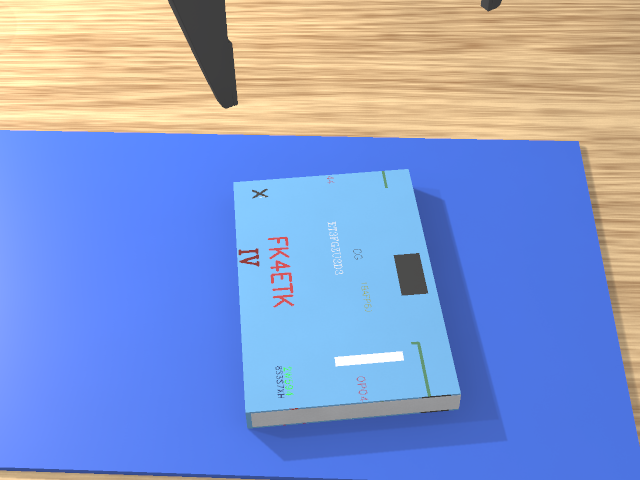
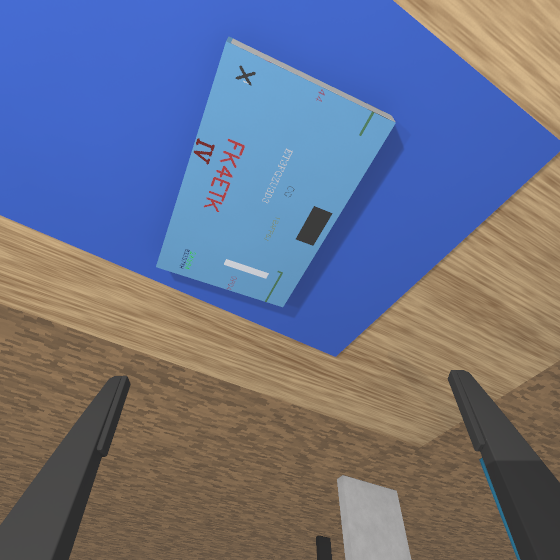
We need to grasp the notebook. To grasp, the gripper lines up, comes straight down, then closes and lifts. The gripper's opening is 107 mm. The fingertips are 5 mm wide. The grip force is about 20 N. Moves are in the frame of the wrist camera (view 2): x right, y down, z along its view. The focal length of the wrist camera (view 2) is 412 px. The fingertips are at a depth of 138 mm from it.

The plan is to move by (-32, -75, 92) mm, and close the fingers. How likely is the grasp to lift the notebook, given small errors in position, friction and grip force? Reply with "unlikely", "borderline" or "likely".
unlikely

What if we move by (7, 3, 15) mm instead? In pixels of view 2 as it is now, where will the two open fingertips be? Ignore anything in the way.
(162, 377) and (449, 372)

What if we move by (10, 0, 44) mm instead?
(187, 355) and (430, 351)

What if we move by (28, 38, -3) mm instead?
(210, 496) and (536, 492)

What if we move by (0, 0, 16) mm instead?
(145, 368) and (430, 363)

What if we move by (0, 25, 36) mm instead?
(160, 417) and (413, 413)

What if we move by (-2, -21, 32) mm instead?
(152, 309) and (410, 303)
